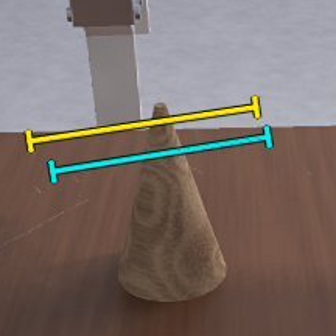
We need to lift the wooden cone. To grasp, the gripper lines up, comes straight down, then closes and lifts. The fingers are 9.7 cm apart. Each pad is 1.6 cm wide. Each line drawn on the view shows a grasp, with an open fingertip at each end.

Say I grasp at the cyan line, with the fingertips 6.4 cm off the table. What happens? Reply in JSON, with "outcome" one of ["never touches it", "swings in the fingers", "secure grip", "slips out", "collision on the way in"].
{"outcome": "secure grip"}
